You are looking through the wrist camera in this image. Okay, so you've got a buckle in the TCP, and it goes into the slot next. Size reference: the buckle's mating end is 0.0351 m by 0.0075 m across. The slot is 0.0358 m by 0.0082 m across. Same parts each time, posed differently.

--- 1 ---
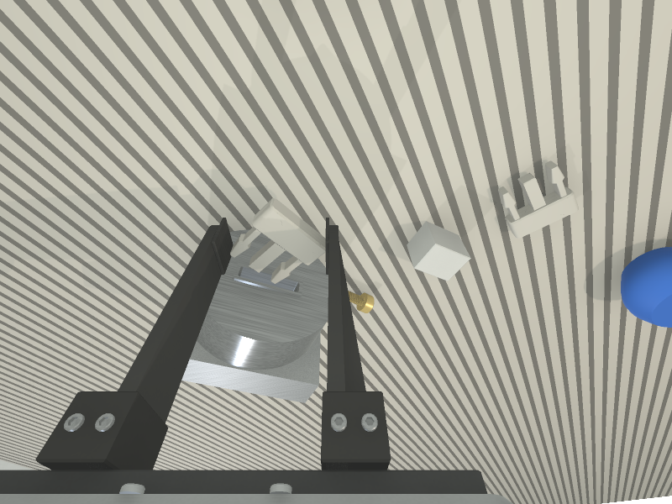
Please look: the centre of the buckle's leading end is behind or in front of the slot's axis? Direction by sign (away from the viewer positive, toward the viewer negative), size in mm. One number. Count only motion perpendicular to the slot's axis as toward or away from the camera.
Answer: 0.1
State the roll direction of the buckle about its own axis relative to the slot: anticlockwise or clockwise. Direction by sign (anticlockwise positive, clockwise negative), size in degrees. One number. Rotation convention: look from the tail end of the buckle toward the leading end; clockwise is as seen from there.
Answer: 0
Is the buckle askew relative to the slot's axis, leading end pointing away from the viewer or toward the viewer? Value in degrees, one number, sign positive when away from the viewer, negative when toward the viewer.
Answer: -3
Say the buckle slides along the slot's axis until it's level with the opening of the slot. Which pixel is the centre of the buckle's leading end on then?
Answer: [251, 273]

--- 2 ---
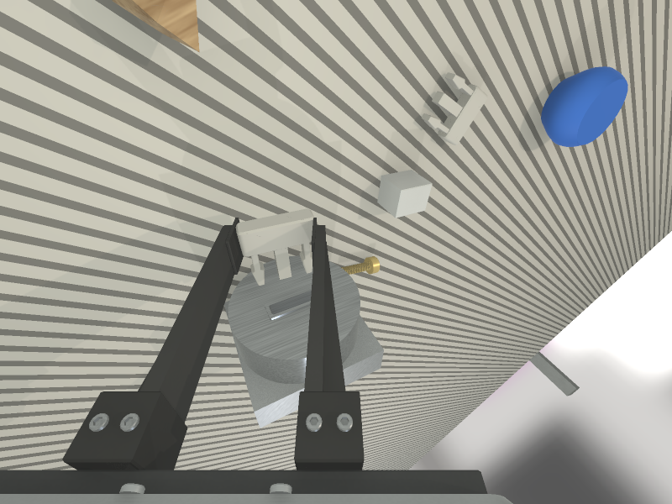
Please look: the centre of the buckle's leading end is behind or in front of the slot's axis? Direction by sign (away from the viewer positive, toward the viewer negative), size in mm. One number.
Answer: -0.9
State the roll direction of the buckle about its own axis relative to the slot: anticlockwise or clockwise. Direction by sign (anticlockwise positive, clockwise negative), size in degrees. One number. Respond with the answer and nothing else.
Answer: -7
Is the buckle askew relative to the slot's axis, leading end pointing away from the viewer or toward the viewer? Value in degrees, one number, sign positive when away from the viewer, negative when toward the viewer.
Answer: 1
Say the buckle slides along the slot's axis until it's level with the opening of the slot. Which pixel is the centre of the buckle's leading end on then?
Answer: [288, 302]

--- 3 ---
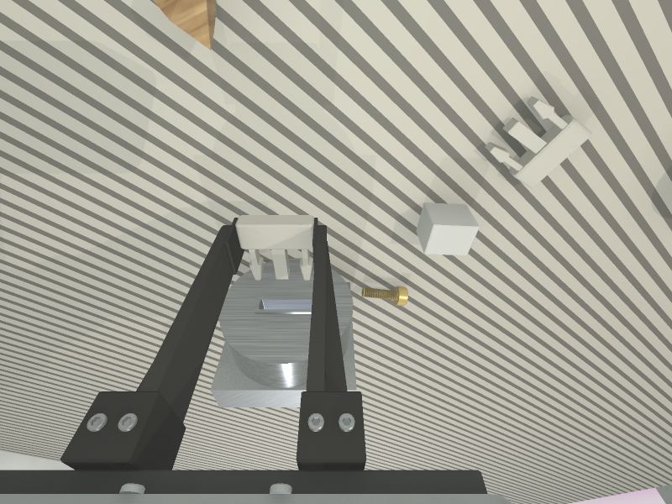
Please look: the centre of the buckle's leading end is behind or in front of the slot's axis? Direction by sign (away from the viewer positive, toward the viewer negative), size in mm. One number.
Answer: 0.0
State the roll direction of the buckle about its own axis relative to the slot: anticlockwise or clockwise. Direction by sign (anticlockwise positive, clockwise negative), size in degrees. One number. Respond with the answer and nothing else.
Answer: 0
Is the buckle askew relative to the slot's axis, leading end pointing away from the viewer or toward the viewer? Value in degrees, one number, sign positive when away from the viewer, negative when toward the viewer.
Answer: 0
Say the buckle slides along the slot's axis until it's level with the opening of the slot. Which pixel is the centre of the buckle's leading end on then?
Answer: [287, 304]

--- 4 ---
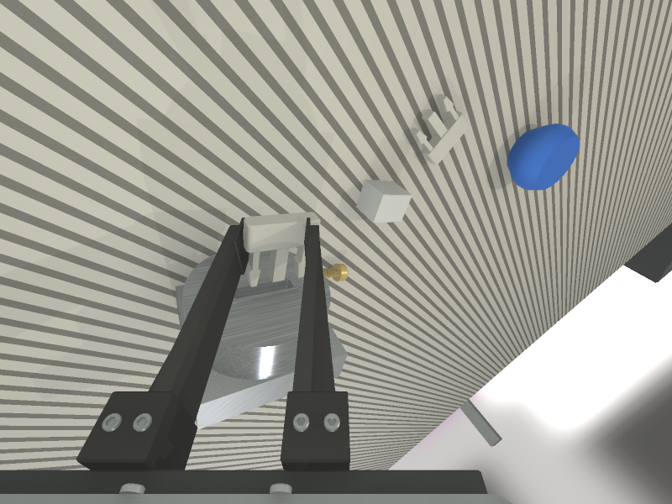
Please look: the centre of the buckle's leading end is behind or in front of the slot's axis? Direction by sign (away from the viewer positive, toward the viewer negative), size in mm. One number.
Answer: -1.1
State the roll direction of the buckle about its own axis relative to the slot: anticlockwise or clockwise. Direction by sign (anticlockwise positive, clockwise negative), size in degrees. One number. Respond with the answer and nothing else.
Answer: 1
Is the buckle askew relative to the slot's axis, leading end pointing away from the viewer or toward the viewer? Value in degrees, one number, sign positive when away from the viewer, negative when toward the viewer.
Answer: 0
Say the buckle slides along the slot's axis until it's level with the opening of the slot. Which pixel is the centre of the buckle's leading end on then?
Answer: [274, 290]

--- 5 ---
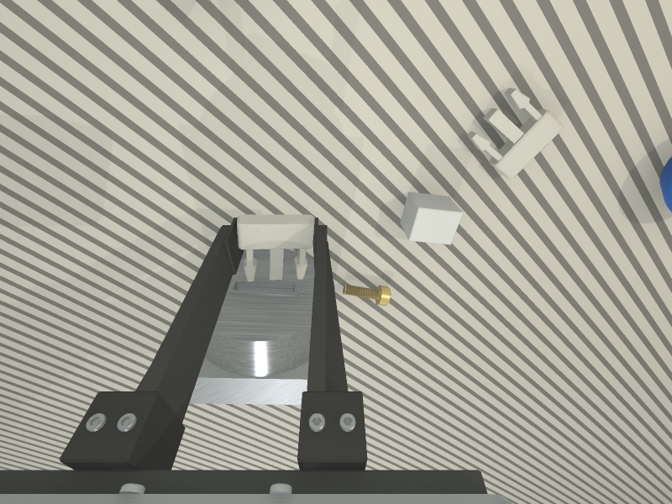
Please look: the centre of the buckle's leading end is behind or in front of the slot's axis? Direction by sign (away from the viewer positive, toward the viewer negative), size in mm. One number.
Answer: -1.4
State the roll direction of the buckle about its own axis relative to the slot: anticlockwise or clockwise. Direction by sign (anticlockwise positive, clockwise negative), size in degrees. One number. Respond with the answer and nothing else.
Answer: 10
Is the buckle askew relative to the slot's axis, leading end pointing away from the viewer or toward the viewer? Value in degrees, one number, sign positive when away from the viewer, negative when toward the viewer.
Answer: 7
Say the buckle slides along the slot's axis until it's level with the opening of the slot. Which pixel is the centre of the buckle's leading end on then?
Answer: [275, 287]
